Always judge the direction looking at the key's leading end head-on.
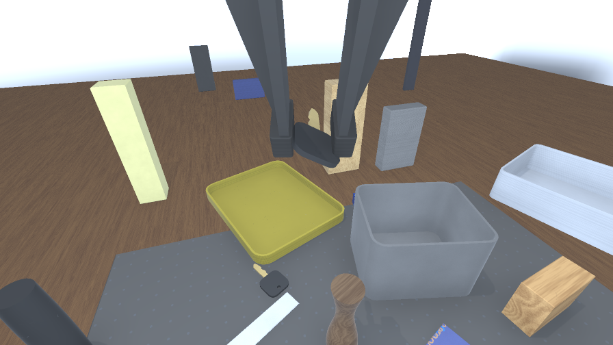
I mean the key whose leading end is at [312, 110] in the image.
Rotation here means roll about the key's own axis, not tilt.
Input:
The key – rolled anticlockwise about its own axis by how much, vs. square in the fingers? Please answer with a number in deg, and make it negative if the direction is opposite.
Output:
29
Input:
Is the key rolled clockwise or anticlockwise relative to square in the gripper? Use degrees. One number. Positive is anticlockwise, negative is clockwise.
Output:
29
